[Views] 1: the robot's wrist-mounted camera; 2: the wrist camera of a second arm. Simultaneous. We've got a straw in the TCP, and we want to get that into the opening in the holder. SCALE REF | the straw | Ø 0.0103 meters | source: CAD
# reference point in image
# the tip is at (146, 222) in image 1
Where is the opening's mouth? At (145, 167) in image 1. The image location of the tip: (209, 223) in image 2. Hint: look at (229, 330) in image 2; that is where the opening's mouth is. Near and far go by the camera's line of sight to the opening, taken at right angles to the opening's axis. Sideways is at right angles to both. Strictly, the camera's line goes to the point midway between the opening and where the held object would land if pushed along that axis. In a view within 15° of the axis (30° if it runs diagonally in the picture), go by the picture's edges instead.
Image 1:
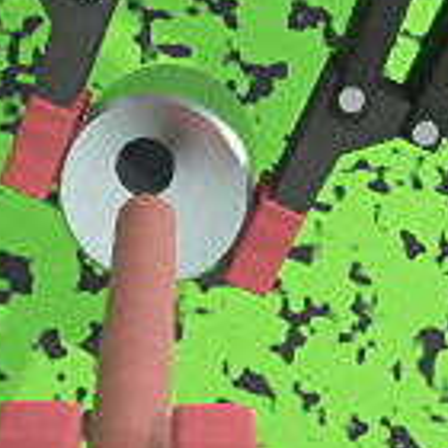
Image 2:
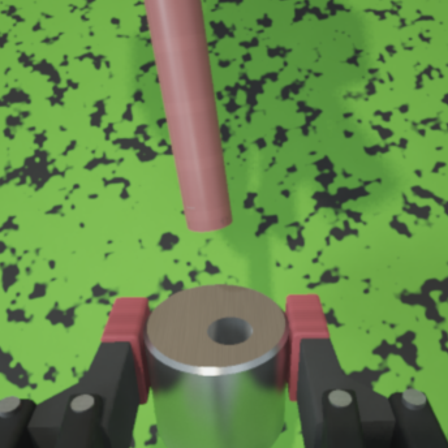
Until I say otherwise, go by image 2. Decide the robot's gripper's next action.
Swing the straw's rear end 6 deg right and 6 deg to the near side, pivoting on its tip. Shift the straw 3.8 mm right and 0.7 mm to the near side. Then slide it straight in.
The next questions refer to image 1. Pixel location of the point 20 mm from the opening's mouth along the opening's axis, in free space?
(133, 195)
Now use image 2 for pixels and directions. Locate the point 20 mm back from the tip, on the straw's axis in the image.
(194, 131)
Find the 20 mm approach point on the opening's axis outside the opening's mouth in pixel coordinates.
(227, 262)
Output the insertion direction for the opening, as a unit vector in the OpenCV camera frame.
[0.01, 0.84, 0.54]
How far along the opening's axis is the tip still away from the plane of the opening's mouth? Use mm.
29.9 mm
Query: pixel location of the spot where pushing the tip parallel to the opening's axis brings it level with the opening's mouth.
(215, 329)
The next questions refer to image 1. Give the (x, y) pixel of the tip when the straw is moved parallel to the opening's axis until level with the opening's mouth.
(162, 178)
